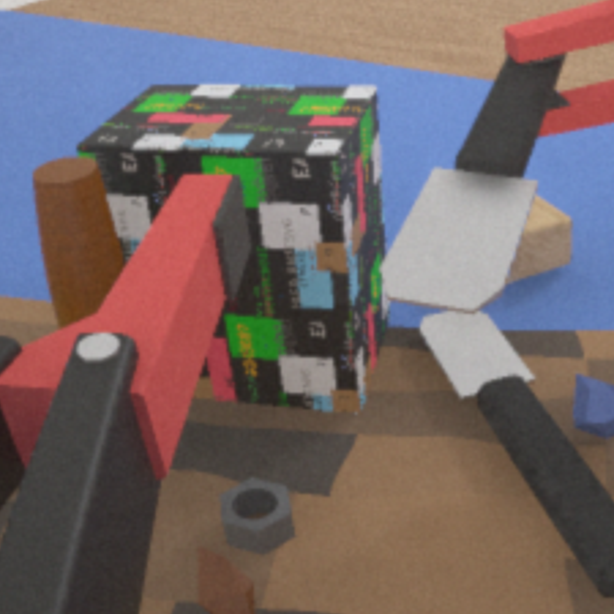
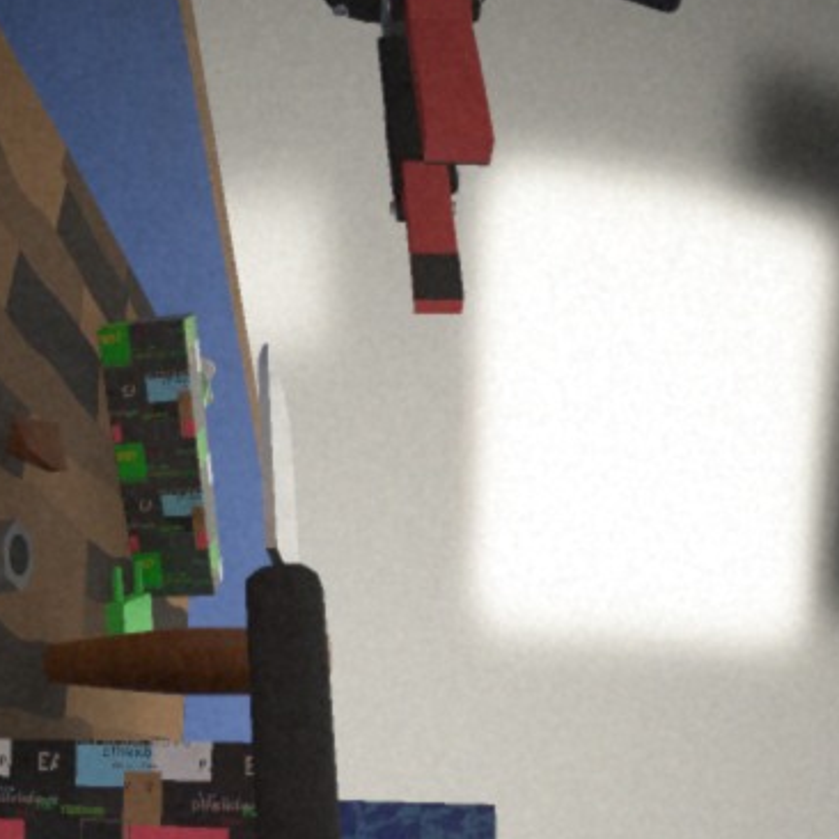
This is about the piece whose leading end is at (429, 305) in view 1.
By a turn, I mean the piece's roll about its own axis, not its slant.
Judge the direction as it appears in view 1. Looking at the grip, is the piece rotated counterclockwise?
no
